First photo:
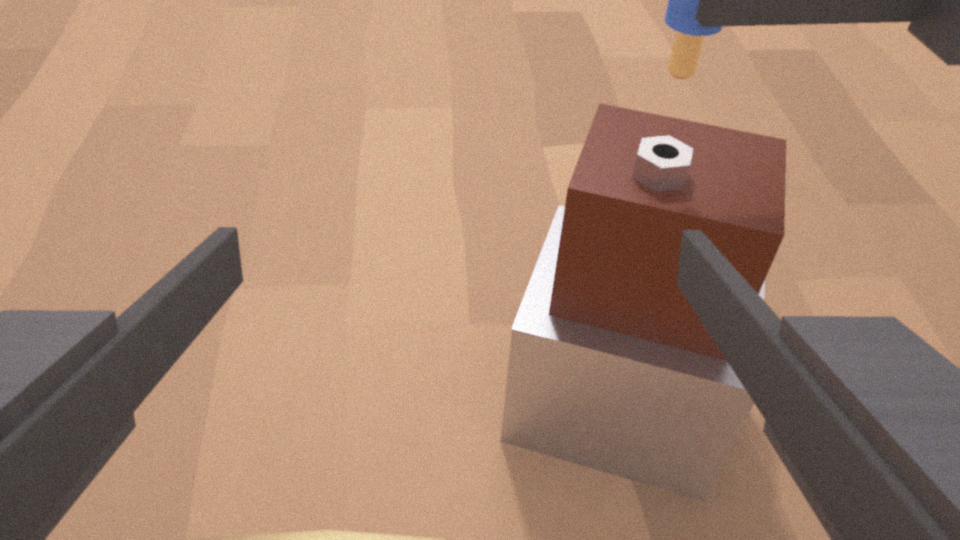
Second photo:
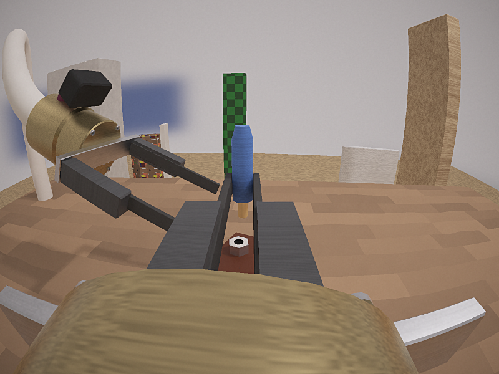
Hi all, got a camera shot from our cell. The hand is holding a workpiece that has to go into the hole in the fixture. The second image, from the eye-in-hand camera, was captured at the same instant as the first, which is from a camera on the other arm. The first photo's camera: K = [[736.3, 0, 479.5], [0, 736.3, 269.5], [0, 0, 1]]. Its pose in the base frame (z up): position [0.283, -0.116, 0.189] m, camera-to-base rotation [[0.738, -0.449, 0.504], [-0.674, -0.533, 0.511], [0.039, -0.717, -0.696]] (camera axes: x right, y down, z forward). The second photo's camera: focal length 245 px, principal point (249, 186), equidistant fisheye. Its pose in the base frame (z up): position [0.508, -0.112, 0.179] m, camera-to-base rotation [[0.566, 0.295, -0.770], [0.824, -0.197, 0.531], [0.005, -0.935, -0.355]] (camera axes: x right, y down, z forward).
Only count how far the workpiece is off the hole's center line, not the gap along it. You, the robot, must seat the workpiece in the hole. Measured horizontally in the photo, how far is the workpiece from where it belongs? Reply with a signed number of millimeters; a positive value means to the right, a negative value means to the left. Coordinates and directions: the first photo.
-1 mm
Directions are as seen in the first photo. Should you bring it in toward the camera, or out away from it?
In toward the camera
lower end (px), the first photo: (680, 74)
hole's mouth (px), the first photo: (665, 151)
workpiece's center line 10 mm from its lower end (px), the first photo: (691, 27)
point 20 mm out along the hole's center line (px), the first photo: (687, 67)
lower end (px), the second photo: (242, 216)
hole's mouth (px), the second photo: (238, 241)
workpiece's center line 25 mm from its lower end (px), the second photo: (242, 174)
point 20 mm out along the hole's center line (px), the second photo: (238, 212)
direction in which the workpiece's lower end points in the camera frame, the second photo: [0.00, 0.93, 0.35]
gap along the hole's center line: 17 mm
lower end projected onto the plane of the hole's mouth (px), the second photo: (243, 242)
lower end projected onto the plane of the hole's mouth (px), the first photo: (662, 144)
